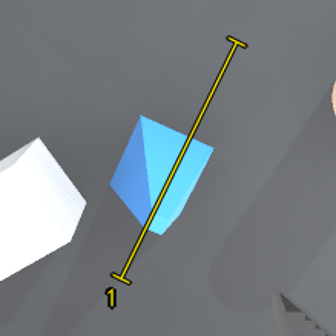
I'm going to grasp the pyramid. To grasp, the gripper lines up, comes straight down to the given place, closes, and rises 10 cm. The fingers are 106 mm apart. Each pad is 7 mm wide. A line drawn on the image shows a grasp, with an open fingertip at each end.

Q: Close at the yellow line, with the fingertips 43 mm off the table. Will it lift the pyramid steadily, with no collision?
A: Yes.
